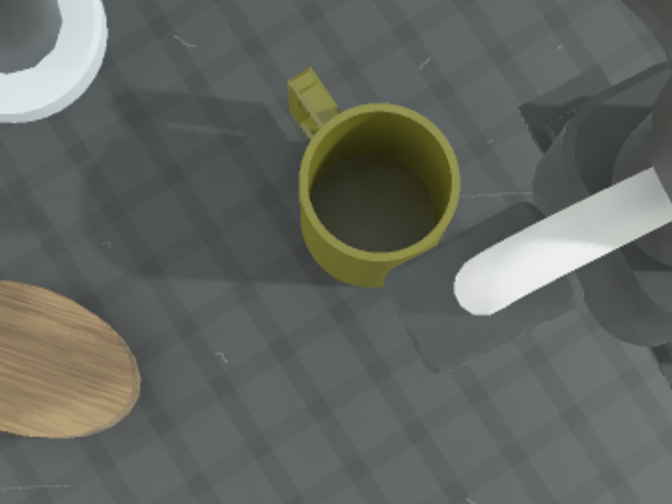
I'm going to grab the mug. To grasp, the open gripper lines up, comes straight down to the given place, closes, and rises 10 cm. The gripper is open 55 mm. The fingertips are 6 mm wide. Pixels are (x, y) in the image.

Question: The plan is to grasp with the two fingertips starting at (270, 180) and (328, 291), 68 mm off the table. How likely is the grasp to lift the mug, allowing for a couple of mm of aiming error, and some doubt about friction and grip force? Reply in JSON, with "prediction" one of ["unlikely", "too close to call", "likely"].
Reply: {"prediction": "unlikely"}
